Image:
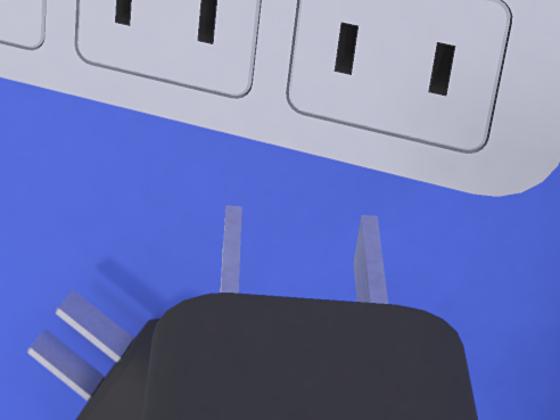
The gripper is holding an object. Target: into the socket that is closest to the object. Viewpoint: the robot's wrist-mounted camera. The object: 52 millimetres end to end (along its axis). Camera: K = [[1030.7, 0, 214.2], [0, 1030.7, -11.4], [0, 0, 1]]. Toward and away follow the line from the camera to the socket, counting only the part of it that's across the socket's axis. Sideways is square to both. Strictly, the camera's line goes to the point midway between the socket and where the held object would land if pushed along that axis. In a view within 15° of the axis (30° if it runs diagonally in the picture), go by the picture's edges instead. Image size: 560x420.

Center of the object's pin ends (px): (298, 232)
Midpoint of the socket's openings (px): (393, 58)
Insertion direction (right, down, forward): [0.34, -0.30, 0.89]
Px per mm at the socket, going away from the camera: 7.0
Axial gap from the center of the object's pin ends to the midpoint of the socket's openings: 0.0425 m
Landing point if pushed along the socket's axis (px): (382, 69)
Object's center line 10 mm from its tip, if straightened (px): (268, 291)

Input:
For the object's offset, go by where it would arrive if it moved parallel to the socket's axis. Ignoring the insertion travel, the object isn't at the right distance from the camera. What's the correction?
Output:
Bring it closer to the camera.

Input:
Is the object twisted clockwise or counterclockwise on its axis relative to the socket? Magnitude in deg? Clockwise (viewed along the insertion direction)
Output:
0°

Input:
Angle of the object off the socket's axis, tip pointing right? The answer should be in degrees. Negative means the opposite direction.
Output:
-20

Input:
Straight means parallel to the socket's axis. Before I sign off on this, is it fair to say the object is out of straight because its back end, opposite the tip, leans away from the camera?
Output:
Yes

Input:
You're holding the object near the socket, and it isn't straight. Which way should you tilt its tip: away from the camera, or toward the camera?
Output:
away

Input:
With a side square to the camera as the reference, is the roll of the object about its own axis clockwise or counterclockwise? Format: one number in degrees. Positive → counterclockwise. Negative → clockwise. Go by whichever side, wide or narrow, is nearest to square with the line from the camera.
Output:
-6

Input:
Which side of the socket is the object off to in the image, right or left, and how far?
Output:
Left, 0.6 mm

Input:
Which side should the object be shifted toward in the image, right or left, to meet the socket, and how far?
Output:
Right, 0.6 mm
